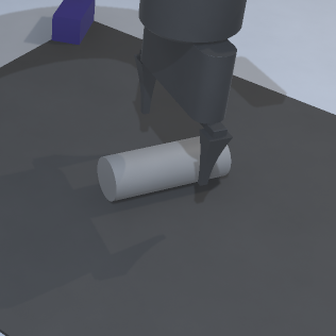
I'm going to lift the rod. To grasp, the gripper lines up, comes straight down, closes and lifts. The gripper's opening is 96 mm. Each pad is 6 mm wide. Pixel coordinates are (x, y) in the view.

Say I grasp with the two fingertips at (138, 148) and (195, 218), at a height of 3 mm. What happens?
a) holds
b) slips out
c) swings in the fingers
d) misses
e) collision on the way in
a
